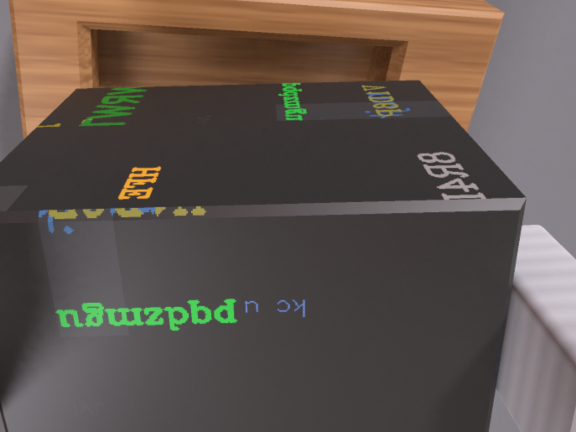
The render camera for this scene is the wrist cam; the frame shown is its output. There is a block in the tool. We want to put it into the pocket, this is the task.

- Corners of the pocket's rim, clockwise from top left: [89, 32], [396, 50], [358, 214], [96, 213]
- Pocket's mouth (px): [241, 134]

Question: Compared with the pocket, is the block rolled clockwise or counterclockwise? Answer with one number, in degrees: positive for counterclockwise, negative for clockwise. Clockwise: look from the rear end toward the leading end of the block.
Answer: 7.2

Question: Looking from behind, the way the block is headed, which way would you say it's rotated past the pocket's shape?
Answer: Counterclockwise.
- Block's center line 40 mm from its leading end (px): [246, 341]
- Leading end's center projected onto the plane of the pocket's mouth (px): [241, 136]

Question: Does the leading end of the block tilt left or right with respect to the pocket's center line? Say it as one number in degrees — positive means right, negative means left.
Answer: 6.4

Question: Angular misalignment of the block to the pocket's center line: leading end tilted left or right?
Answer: Right
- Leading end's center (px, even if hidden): [252, 185]
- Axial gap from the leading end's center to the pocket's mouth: 18 mm

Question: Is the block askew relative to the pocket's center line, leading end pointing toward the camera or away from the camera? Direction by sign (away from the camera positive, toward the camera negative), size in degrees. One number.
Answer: 9.5

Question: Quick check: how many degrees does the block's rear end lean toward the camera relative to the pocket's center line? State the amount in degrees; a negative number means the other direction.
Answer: 9.5
